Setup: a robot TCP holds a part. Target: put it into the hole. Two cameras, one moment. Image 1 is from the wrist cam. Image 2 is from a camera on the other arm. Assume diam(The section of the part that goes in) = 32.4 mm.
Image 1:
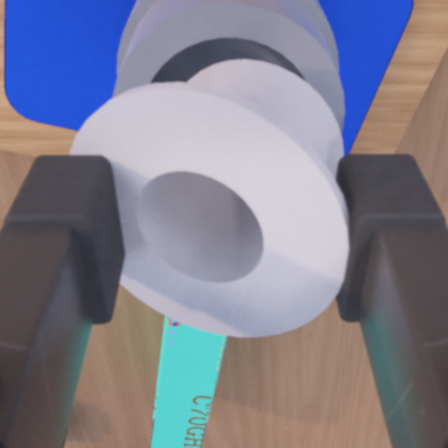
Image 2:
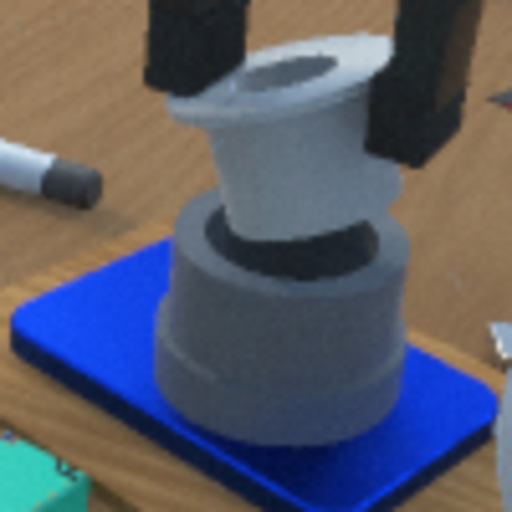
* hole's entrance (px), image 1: [228, 122]
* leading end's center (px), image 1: [253, 147]
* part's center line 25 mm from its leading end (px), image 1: [199, 228]
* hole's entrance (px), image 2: [292, 234]
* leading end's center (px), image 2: [316, 204]
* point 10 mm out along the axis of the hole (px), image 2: [297, 187]
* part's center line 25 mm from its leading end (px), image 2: [284, 75]
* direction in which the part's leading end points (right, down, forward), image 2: [0.22, 0.95, 0.23]
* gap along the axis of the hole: 8 mm
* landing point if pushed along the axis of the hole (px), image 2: [311, 243]
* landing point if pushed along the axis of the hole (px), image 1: [251, 125]
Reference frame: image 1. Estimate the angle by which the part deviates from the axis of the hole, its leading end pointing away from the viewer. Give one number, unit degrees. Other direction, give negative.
1
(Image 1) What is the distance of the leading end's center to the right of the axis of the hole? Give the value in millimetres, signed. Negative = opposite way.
4
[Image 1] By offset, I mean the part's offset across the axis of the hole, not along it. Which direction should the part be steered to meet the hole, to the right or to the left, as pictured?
It should be steered to the left.
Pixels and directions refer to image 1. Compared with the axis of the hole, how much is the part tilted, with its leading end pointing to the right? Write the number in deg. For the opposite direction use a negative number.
21
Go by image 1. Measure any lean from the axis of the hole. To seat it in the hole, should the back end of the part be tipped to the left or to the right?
right
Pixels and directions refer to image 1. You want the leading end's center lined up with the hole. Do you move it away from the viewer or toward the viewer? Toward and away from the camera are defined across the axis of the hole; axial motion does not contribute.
toward
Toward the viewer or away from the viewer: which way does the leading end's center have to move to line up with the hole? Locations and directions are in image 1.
toward
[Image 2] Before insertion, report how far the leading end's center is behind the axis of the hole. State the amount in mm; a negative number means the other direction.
-2
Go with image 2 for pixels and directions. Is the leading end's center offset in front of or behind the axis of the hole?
in front
